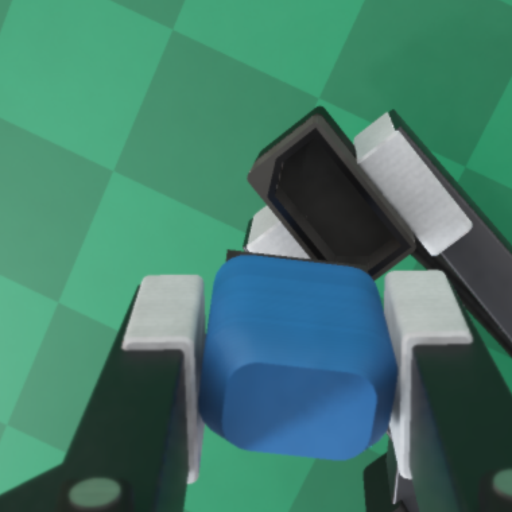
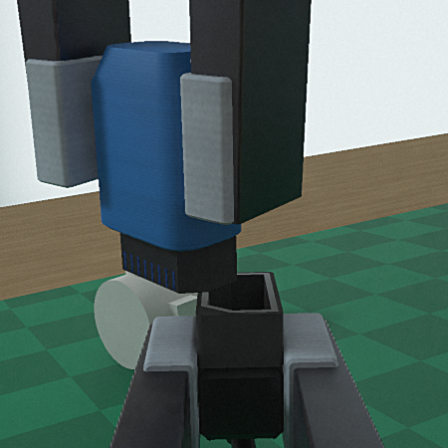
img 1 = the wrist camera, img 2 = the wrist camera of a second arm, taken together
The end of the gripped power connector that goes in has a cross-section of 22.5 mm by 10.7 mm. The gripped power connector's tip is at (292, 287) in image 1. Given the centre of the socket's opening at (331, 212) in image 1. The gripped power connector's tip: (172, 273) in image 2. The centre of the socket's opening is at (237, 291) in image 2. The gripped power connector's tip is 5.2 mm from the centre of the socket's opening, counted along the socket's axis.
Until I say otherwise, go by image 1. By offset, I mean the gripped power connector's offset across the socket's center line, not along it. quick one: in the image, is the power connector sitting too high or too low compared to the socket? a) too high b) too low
b
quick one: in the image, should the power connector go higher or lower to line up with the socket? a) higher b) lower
a
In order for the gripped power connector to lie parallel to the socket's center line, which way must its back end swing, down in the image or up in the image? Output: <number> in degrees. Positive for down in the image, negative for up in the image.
-5
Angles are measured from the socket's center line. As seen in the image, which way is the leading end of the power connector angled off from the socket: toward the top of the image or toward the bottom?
top
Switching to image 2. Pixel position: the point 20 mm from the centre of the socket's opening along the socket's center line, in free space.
(235, 187)
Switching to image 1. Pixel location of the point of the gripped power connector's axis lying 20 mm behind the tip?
(295, 341)
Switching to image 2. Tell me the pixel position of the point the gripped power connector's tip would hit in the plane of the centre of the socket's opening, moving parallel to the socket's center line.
(173, 300)
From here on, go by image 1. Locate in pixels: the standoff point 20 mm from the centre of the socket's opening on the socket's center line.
(328, 243)
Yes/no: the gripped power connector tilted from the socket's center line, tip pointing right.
No
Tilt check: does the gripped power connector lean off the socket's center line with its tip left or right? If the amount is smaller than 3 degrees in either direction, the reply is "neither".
Left
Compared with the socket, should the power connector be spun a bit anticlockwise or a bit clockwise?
clockwise
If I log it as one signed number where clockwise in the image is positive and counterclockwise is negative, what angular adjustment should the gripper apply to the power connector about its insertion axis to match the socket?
44°
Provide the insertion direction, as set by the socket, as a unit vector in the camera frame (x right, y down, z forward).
[0.05, -0.17, 0.98]
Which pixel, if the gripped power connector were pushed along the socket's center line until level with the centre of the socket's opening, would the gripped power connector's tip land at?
(294, 278)
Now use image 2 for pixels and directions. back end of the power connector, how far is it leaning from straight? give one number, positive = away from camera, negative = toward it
-7°
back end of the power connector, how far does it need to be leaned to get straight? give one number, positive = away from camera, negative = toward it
+7°
